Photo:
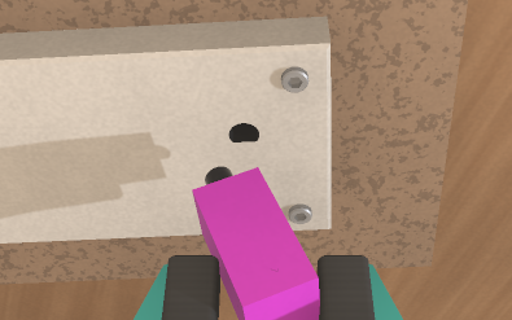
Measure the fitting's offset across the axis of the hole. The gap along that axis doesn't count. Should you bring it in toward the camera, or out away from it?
In toward the camera
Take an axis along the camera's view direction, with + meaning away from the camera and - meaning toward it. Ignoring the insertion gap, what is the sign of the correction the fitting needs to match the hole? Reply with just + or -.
-
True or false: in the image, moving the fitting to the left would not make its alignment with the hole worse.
False
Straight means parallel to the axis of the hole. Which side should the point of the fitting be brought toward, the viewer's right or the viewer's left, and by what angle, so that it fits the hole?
The viewer's right, 21°
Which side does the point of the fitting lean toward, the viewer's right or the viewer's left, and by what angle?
The viewer's left, 21°
